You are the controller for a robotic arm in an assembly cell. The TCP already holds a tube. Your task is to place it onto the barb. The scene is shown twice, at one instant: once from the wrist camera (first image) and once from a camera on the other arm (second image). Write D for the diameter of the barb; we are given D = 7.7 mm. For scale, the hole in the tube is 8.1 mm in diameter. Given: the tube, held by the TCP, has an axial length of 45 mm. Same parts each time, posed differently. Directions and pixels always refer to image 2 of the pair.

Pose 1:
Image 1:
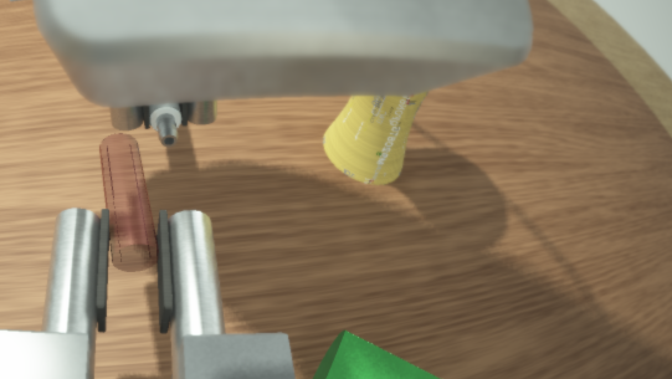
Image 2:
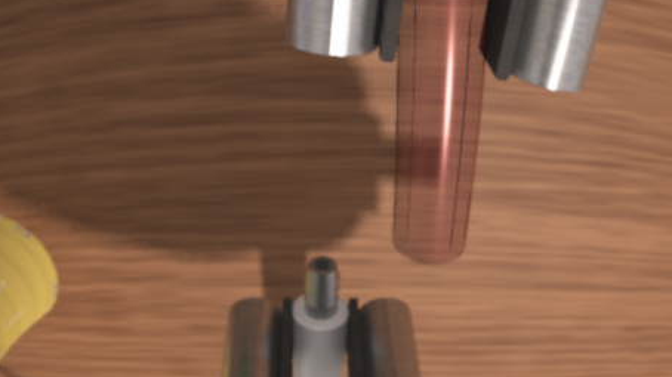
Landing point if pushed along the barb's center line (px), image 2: [417, 302]

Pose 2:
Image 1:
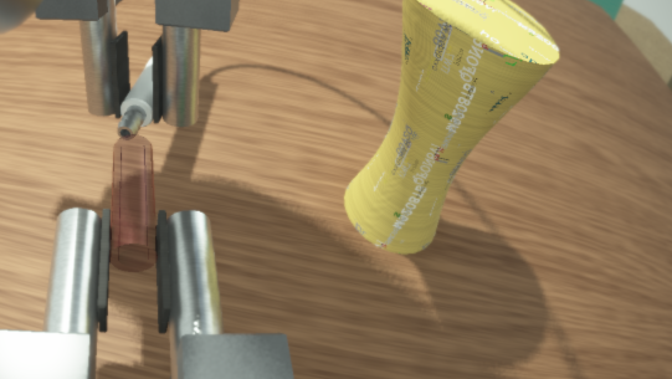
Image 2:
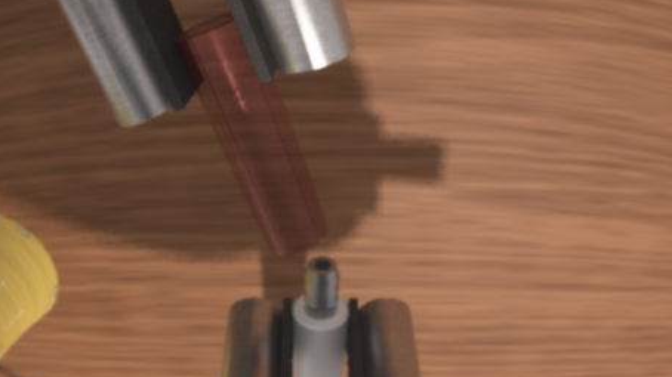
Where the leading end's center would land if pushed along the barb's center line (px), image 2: [297, 263]

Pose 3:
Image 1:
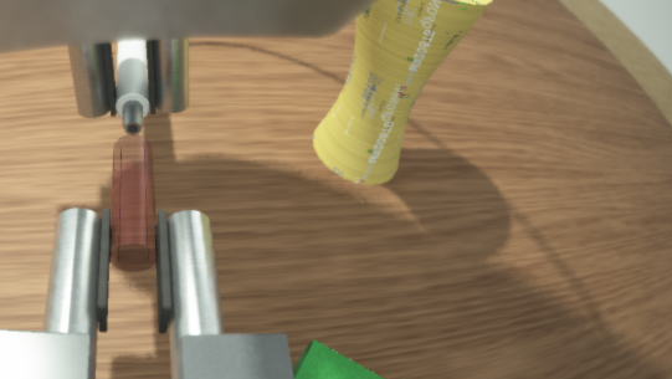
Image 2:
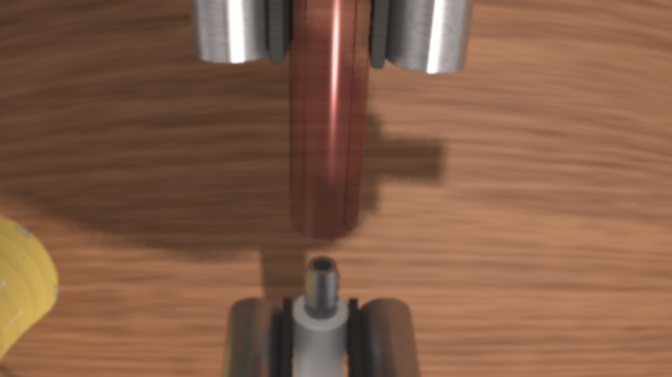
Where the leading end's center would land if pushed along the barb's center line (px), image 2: [322, 264]
